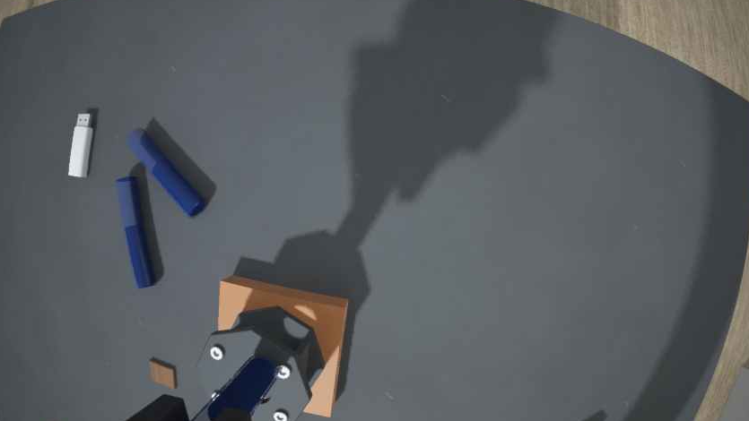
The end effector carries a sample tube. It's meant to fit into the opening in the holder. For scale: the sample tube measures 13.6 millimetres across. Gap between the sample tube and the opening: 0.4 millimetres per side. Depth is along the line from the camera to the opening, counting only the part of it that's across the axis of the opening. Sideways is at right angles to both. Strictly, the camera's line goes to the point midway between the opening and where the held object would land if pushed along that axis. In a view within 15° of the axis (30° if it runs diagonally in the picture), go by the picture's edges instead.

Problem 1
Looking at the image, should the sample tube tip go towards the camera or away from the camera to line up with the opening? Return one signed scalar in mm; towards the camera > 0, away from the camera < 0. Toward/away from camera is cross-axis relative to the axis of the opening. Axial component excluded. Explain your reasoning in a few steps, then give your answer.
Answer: Tip at (262, 368), opening at (255, 390)
Gap along the axis ≈ 3.6 mm
Pushed straight in, it lands at (265, 365)
Its miss has a component of 26.3 px towards the camera
Scale that way ≈ 1.84 px/mm
Offset = 26.3 / 1.84 = 14.3 mm
Final answer: -14.3
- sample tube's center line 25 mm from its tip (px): (237, 400)
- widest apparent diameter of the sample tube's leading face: 31 px
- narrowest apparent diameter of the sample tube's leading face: 24 px
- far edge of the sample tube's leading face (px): (255, 378)
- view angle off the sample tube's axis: 35 degrees
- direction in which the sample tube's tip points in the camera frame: [0.04, -0.01, 1.00]
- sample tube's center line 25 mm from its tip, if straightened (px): (237, 400)
